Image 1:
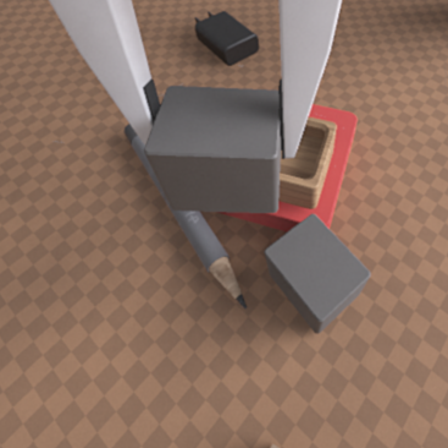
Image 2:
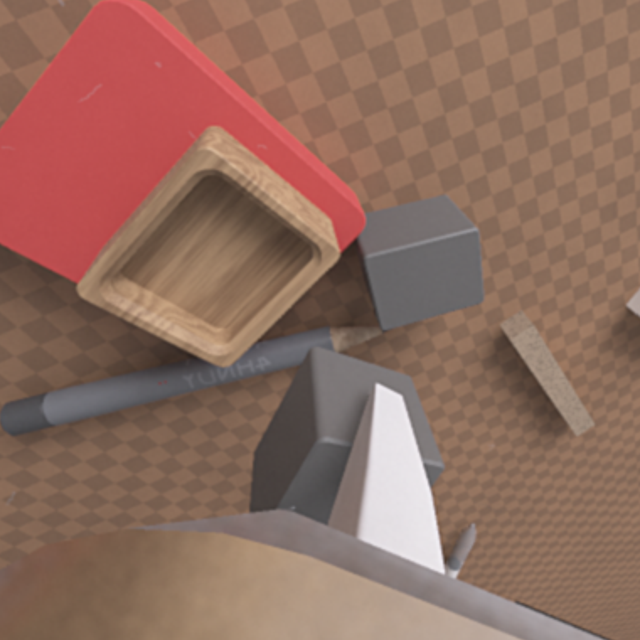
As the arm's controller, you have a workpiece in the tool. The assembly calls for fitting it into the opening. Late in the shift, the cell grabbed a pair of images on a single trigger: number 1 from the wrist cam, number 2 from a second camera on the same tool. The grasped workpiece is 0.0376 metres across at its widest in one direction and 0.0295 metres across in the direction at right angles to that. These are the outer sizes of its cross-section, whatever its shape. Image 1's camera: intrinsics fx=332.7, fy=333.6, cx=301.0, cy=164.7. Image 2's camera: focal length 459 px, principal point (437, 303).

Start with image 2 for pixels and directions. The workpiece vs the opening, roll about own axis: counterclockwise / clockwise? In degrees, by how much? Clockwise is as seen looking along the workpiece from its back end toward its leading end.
counterclockwise, 16.4°
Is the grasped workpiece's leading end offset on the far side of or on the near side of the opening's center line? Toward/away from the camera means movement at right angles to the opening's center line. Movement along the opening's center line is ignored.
far side
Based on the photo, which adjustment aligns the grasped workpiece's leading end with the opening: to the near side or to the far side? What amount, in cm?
near side, 3.0 cm
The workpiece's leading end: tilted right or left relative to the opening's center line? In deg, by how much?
right, 1.5°
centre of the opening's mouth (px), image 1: (279, 142)
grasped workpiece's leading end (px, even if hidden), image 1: (230, 178)
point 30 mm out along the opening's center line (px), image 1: (276, 98)
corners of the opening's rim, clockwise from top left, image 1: (253, 110), (327, 127), (310, 178), (228, 158)
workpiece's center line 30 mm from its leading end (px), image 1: (219, 122)
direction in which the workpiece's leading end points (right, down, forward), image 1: [-0.06, 0.61, 0.79]
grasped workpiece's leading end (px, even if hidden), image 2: (333, 415)
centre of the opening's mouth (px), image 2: (216, 272)
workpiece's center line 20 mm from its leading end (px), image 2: (341, 472)
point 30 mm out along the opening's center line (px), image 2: (203, 340)
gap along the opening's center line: 2.5 cm
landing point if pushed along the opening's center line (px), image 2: (324, 356)
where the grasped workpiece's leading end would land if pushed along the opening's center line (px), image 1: (239, 209)
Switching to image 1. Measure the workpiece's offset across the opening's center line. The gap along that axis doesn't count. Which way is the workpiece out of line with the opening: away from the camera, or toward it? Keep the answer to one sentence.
It is out of line toward the camera.
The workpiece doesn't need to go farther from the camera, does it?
Yes, it does.
